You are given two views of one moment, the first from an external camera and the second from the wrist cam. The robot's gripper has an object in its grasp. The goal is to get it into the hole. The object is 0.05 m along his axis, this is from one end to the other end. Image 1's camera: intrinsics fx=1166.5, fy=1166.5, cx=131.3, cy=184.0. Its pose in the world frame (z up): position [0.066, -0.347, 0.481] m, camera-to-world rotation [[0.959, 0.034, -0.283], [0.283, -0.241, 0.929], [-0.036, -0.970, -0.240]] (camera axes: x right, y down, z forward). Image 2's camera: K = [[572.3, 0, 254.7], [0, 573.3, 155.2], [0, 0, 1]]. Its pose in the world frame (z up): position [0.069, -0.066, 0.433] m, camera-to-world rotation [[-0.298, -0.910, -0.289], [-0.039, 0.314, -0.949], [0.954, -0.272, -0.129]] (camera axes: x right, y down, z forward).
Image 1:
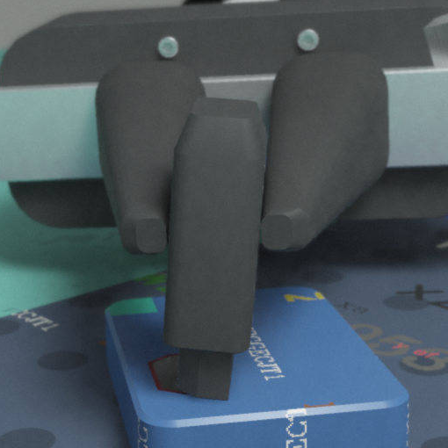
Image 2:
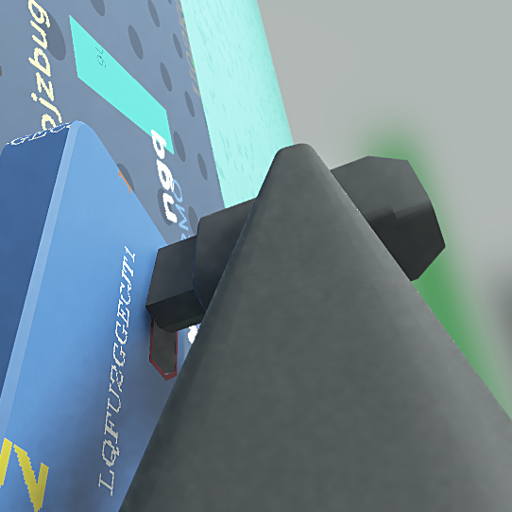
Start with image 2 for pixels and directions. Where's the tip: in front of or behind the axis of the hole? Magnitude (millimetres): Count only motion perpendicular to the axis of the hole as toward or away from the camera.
0 mm

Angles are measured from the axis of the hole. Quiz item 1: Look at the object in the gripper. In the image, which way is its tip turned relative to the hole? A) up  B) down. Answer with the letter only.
B

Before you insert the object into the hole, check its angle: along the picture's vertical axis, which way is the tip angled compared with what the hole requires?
Down

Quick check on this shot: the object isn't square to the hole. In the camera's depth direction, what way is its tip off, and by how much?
Away from the camera, 2°

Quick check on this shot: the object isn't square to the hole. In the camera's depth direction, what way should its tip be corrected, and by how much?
Toward the camera, 2°

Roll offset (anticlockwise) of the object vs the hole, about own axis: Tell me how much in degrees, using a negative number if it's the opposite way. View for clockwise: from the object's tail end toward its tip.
-15

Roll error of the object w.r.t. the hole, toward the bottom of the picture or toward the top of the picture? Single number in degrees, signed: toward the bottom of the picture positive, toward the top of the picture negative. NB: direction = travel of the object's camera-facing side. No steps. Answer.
-15
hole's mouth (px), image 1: [183, 373]
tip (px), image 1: [205, 379]
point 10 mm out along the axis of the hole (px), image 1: [182, 321]
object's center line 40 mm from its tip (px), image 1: [220, 163]
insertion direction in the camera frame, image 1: [0.04, 0.97, 0.24]
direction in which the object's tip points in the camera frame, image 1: [-0.05, 0.96, 0.27]
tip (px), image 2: [162, 294]
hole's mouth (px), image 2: [165, 327]
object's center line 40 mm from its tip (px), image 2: [370, 220]
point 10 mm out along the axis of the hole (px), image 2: [217, 314]
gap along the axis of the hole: 1 mm
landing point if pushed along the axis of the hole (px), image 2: [159, 294]
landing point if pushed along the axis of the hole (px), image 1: [205, 382]
